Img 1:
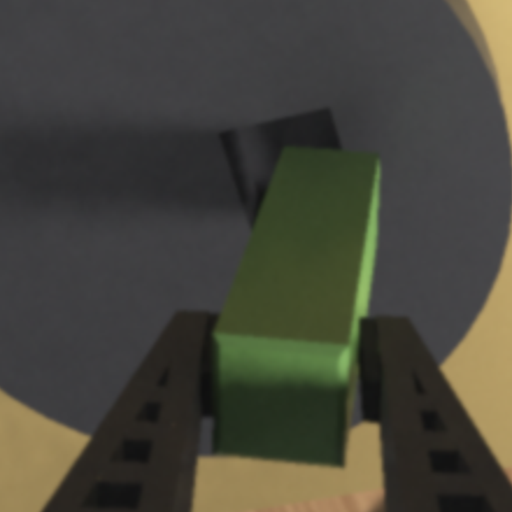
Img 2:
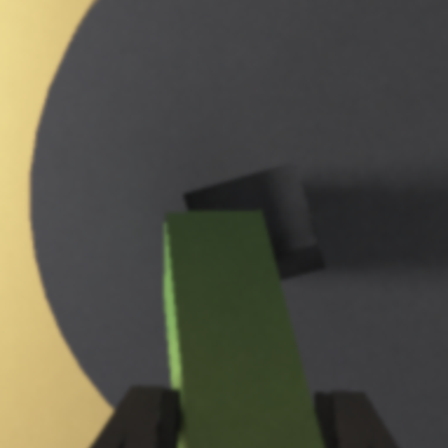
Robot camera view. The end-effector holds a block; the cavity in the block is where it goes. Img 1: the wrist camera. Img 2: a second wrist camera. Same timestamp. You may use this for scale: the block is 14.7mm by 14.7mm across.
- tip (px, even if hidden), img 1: [330, 192]
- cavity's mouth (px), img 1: [289, 170]
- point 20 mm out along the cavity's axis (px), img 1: [280, 232]
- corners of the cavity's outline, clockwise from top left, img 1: [218, 132], [329, 107], [360, 208], [251, 231]
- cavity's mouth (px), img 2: [254, 231]
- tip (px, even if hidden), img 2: [212, 252]
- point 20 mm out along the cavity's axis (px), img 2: [262, 274]
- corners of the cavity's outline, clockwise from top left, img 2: [182, 193], [294, 161], [325, 268], [215, 299]
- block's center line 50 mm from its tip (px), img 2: [243, 439]
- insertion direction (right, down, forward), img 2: [0.00, -0.21, 0.98]
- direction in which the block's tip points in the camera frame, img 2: [-0.05, -0.33, 0.94]
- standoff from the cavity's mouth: 0.81 cm
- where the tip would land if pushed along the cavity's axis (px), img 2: [210, 235]
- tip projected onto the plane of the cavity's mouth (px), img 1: [332, 168]
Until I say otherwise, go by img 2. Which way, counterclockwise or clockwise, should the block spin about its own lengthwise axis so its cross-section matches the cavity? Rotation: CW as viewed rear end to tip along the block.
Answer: counterclockwise
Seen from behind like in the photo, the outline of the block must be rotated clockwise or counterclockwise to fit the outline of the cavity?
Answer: counterclockwise
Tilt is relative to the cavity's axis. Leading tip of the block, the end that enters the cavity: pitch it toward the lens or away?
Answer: Away
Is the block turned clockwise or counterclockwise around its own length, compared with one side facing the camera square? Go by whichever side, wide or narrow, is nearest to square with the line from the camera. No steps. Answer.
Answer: clockwise
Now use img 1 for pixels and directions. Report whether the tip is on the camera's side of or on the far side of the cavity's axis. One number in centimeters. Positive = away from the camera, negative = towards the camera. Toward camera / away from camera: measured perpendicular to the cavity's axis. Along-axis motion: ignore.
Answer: -0.13
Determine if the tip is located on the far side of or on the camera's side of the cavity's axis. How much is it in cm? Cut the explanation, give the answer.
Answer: camera's side, 0.13 cm
